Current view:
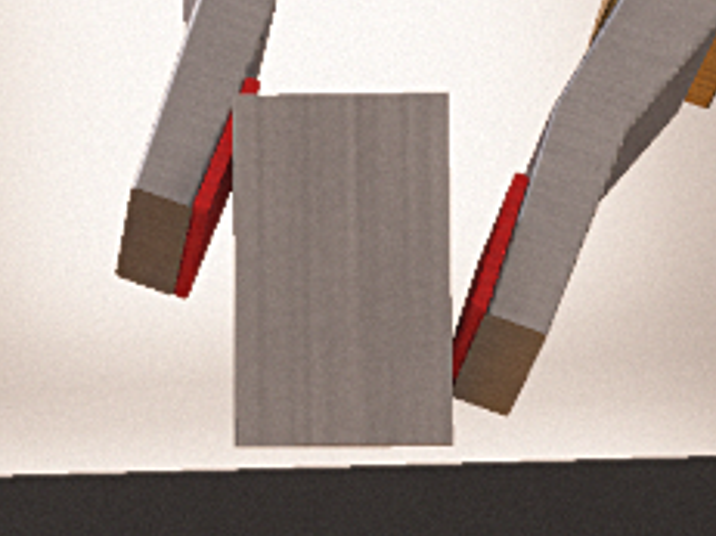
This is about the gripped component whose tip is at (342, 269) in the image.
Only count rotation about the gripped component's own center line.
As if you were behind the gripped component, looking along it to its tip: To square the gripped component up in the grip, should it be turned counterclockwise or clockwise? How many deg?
counterclockwise, 20°

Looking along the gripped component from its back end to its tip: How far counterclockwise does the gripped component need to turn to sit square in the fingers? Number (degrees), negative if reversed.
20
